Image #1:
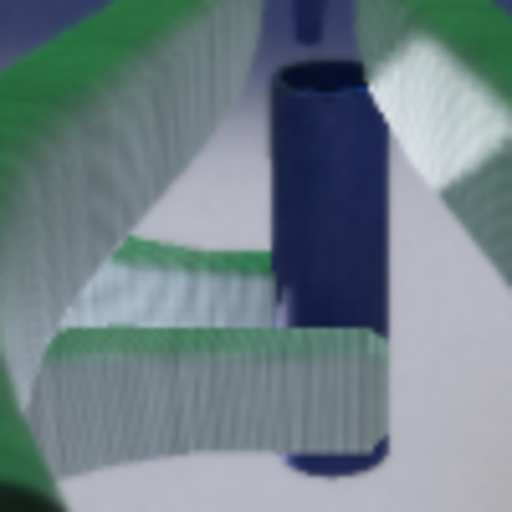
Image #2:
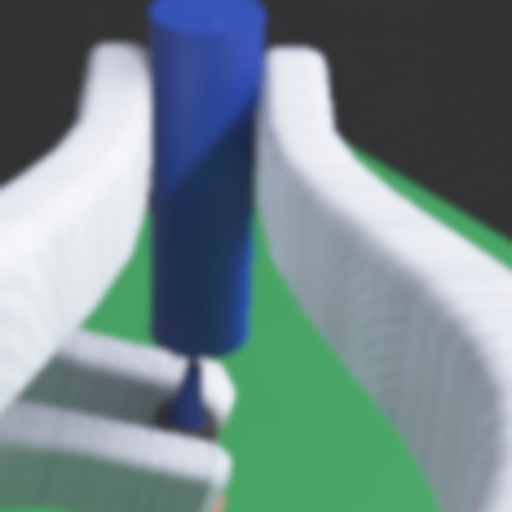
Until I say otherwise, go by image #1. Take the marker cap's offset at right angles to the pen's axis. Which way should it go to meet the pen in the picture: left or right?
Left

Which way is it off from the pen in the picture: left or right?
Right

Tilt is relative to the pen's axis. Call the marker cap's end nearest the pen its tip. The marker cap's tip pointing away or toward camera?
away

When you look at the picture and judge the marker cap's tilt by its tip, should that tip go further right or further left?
The tip should go further right.

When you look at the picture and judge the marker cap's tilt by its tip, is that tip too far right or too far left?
The tip is too far left.

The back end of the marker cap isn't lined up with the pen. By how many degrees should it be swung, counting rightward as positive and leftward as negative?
-2°
